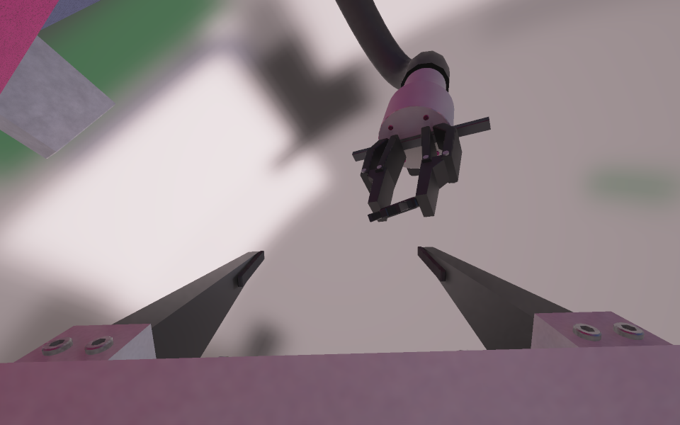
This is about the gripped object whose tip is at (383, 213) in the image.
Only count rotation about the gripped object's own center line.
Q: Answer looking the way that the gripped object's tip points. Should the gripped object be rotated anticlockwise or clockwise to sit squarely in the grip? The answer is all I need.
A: anticlockwise

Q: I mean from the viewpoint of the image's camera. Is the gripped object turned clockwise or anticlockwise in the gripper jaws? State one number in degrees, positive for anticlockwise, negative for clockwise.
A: 12

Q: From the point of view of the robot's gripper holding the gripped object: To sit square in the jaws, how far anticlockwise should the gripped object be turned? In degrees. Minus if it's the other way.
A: 12

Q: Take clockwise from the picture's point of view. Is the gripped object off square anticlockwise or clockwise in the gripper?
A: anticlockwise
